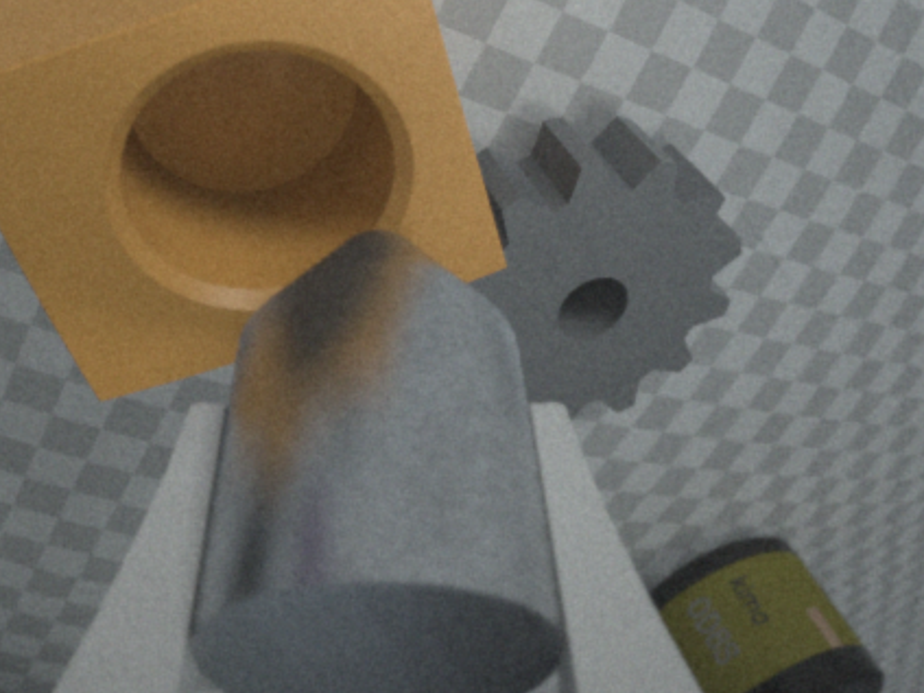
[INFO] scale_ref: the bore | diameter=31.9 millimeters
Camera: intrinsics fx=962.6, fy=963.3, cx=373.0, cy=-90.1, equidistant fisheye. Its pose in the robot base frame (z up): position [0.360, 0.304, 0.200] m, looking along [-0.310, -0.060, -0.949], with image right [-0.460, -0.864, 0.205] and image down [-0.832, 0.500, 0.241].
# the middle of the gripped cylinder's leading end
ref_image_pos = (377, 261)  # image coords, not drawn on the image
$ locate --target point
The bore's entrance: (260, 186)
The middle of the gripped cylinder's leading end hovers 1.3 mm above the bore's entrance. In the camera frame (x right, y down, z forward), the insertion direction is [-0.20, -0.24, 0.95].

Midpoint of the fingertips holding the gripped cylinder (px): (377, 420)
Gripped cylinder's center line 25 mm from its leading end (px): (377, 420)
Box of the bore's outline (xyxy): [119, 56, 397, 298]
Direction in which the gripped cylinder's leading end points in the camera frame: [0.00, -0.34, 0.94]
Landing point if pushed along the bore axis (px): (375, 255)
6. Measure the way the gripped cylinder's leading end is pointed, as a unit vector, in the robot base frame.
[-0.01, -0.23, -0.97]
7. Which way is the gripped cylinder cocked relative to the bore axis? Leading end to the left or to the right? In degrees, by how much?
12.9° right
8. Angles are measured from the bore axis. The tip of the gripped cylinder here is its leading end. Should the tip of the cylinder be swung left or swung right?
It should be swung left.
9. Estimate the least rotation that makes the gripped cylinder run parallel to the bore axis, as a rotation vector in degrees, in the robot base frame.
[13, -1, 0]
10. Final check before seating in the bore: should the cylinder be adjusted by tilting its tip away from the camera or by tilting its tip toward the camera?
It should be adjusted by tilting its tip 3.1° away from the camera.
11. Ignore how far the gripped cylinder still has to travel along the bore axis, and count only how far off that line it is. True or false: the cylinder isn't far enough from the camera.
False
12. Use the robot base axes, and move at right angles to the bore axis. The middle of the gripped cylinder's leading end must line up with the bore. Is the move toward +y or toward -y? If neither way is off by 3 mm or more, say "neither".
+y
